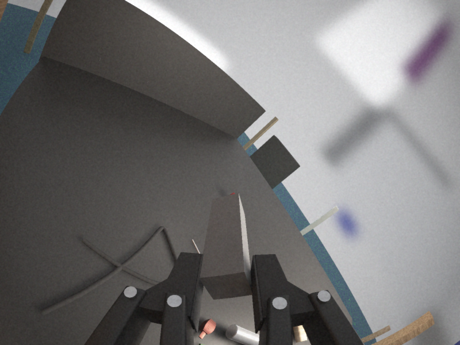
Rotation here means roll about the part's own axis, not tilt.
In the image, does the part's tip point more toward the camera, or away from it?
away
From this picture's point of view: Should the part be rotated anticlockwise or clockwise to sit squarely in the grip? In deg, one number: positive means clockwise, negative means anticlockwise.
+16
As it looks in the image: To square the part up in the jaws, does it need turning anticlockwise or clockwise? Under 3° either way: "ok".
clockwise
